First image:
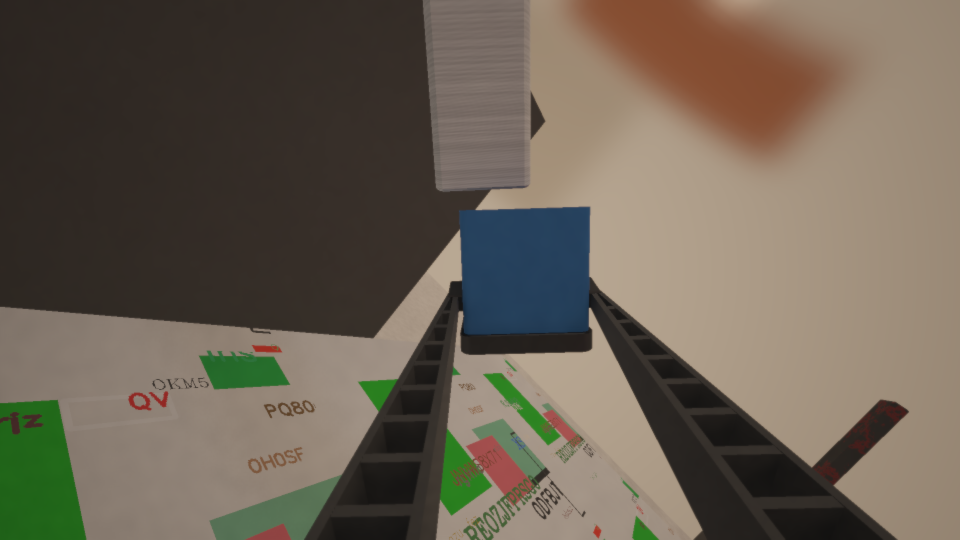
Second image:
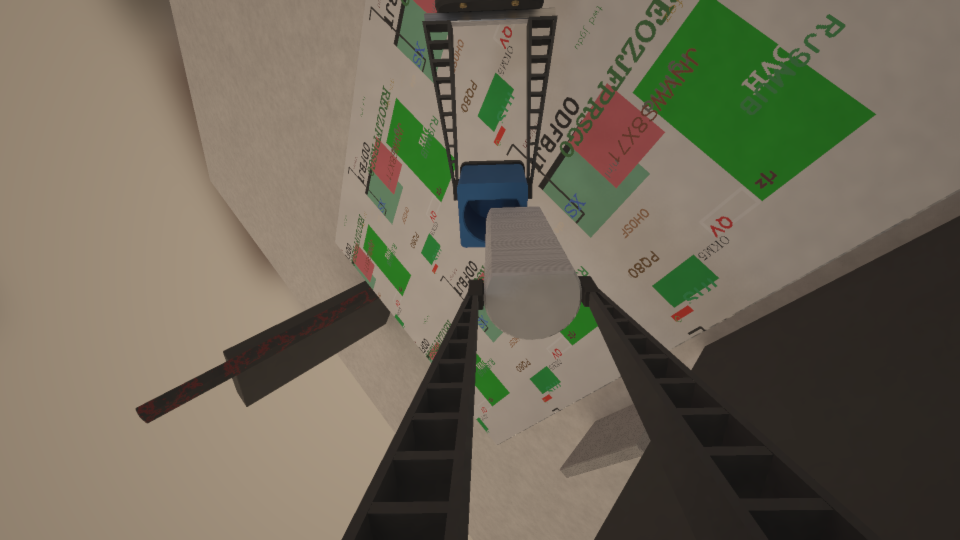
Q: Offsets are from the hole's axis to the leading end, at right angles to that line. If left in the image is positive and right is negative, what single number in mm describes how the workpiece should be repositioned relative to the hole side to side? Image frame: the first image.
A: -15.4 mm
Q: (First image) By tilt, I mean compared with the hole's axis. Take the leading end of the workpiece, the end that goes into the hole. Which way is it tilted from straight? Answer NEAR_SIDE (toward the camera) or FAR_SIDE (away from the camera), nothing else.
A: FAR_SIDE
